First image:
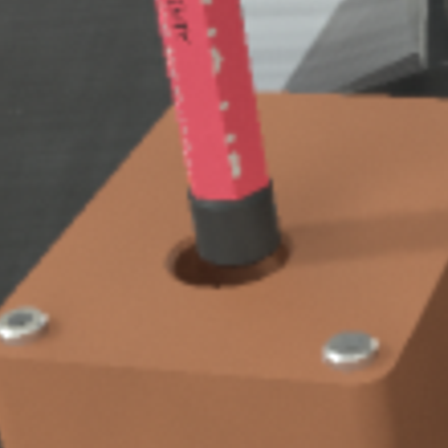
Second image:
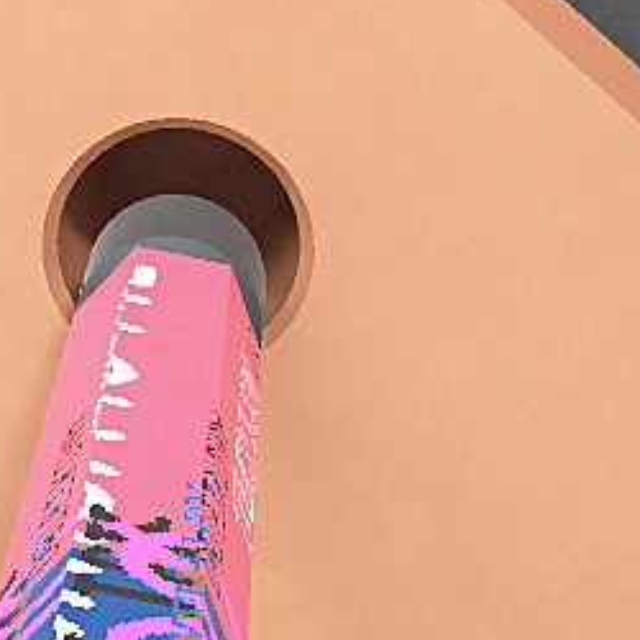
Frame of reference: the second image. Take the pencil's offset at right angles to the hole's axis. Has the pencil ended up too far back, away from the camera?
Yes
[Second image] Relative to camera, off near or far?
Far
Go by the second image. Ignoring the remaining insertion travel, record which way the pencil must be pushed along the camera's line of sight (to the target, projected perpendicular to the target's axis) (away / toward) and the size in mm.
Toward, 1.5 mm
